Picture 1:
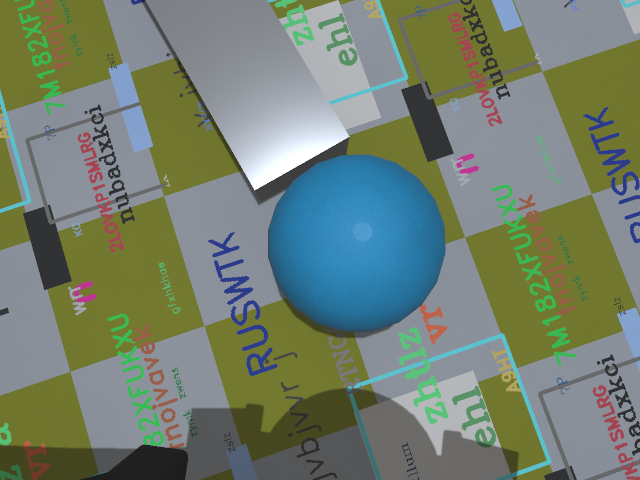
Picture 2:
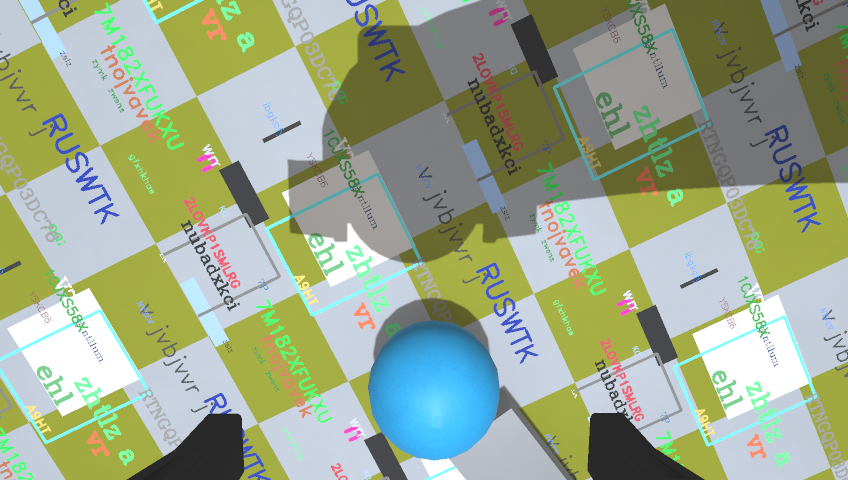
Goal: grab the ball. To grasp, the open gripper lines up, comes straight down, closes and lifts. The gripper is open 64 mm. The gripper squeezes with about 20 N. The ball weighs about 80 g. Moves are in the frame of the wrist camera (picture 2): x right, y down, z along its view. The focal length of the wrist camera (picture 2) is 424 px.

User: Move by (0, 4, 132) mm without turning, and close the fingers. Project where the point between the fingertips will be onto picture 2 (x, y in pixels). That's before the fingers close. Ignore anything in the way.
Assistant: (421, 323)

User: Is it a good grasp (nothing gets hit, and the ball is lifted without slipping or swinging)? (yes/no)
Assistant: no

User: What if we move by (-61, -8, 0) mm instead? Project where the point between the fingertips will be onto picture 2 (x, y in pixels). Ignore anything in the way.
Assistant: (88, 398)

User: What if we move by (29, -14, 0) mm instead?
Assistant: (572, 369)
